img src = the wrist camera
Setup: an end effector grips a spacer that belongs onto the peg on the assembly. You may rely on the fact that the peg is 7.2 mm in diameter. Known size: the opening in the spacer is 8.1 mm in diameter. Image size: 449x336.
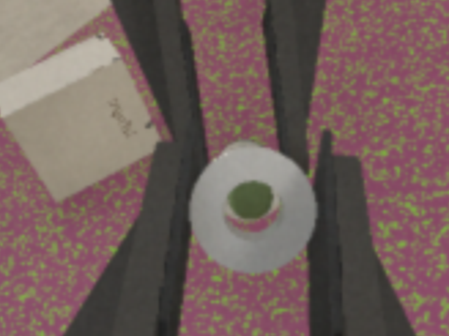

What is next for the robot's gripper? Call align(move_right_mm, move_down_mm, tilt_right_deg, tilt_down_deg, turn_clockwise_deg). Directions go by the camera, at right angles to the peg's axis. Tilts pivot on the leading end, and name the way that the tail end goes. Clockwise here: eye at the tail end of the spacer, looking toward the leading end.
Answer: align(0.0, 0.0, 0, 0, 0)
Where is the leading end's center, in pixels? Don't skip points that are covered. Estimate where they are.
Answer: [252, 204]
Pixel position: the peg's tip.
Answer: [250, 197]
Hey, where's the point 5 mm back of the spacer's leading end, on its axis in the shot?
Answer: [252, 208]
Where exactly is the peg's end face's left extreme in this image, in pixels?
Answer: [233, 197]
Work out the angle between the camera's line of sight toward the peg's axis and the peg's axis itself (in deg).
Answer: 5°
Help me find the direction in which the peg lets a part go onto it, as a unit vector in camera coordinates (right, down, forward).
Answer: [-0.03, -0.09, 1.00]
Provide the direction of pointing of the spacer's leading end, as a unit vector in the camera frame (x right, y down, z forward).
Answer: [-0.03, -0.09, 1.00]
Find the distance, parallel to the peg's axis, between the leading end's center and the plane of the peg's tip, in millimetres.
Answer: Hard to tell from nearly end-on: roughly 1 to 14 mm. A side view would settle it.
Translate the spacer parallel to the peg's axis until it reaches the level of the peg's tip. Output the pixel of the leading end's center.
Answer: [250, 197]
